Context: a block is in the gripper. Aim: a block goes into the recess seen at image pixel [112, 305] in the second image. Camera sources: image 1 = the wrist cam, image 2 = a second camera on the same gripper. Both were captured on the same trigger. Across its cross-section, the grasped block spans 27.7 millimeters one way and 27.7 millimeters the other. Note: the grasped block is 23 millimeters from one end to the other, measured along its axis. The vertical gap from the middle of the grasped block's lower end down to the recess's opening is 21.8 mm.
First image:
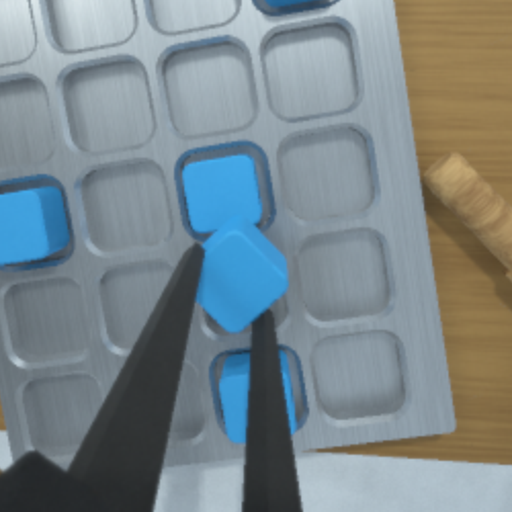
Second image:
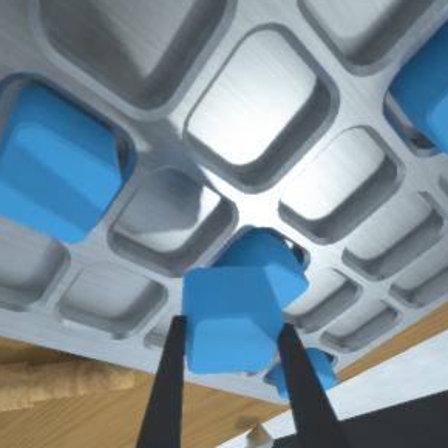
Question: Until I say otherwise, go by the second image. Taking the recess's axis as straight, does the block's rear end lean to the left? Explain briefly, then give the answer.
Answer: Leading end at [221, 297]
20 mm back along its center line: [232, 340]
If it were straight, that would be at [237, 342]
The difference has a component of 4.5 px to the left
At about 3.18 px/mm, that's 4.5 / 3.18 = 1.4 mm
Its rear end leans asin(1.4 / 20) = 4° that way, so its leading end points to the right
Final answer: yes
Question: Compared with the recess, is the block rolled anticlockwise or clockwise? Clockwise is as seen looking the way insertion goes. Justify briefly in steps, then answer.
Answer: Across its leading end, its midline runs from [184, 298] to [257, 295]
Matched to the recess, that would run from [192, 281] to [247, 311]
So it's rolled about 34° anticlockwise
Final answer: anticlockwise
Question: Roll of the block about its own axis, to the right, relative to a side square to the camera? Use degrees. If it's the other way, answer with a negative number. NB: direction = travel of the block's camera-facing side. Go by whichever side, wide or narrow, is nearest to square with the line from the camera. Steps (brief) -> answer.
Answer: Across its leading end, its midline runs from [184, 298] to [257, 295]
Square to the camera, that would run from [185, 306] to [258, 287]
So it's rolled about 18° to the right
Final answer: 18
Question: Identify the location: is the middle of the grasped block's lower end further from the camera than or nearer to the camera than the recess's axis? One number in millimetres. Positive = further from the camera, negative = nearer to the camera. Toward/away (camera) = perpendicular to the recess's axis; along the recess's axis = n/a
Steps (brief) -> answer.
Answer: The second image: leading end at [221, 297], recess at [112, 305]
The first image: leading end at [238, 261], recess at [344, 277]
Let g be the gap along the axis, d the offset away from the second image's camera, and s the offset to the right in the second image
s ≈ 40.3 mm
In the second image it looks 0.5 mm out along the axis: 0.73 g + 0.67 d - 0.12 s = 0.5
In the first image it looks -31.7 mm across the axis (right is positive): 0.9 d - 0.43 s = -31.7
Solving: g = 22.0 mm, d = -16.0 mm
Final answer: -16.0
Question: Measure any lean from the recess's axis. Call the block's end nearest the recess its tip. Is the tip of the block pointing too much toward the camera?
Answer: No
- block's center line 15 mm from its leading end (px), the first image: [235, 275]
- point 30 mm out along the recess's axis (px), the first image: [356, 300]
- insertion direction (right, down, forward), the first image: [0.06, -0.07, 1.00]
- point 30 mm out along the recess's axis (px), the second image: [118, 366]
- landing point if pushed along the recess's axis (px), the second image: [207, 255]
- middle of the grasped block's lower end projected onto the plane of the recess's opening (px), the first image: [242, 249]
